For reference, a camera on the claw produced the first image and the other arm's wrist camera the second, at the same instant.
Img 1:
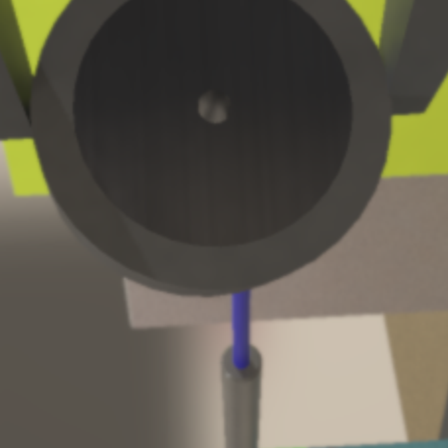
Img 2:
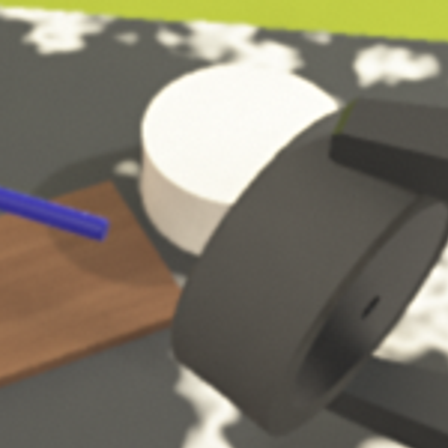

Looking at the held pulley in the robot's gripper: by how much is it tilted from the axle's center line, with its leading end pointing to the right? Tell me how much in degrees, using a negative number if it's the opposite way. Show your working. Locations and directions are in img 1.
Leading end at (202, 134)
10 mm back along its center line: (209, 118)
If it were straight, that would be at (199, 93)
The difference has a component of 9.2 px to the right
At about 8.21 px/mm, that's 9.2 / 8.21 = 1.1 mm
Its back end leans asin(1.1 / 10) = 6° that way, so its leading end points to the left
So: -6
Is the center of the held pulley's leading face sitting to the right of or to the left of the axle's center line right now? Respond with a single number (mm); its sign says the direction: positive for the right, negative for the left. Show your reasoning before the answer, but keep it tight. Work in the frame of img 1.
Leading end at (202, 134), axle at (241, 231)
Gap along the axis ≈ 22.4 mm
Pushed straight on, it lands at (207, 211)
Its miss has a component of 33.3 px to the left
Scale that way ≈ 6.78 px/mm
Offset = 33.3 / 6.78 = 4.9 mm
So: -4.9
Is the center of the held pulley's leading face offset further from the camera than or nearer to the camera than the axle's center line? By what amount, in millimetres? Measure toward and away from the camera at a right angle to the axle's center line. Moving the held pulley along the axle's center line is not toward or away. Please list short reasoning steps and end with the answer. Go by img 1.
Img 1: leading end at (202, 134), axle at (241, 231)
Img 2: leading end at (269, 235), axle at (104, 231)
Let g be the gap along the axis, d the offset away from img 1's camera, and s the offset to the right in img 1
s ≈ -4.9 mm
In img 1 it looks 12.6 mm out along the axis: 0.43 g + 0.9 d + 0.03 s = 12.6
In img 2 it looks 21.2 mm out along the axis: 0.96 g + 0.18 d + 0.2 s = 21.2
Solving: g = 22.5 mm, d = 3.4 mm
So: 3.4 mm further
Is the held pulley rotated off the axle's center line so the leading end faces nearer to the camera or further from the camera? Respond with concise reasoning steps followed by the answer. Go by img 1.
Leading end at (202, 134)
10 mm back along its center line: (209, 118)
If it were straight, that would be at (199, 93)
The difference has a component of 22.8 px nearer to the camera
At about 6.9 px/mm, that's 22.8 / 6.9 = 3.3 mm
Its back end leans asin(3.3 / 10) = 19° that way, so its leading end points further from the camera
So: further
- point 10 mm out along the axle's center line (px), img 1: (240, 200)
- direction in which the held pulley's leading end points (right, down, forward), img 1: [-0.12, 0.24, 0.96]
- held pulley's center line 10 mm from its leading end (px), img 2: (329, 278)
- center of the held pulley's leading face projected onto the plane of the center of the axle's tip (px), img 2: (114, 190)
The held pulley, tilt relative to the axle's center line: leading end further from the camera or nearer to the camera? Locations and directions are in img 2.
further
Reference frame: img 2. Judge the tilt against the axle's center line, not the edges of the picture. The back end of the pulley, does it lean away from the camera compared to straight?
No
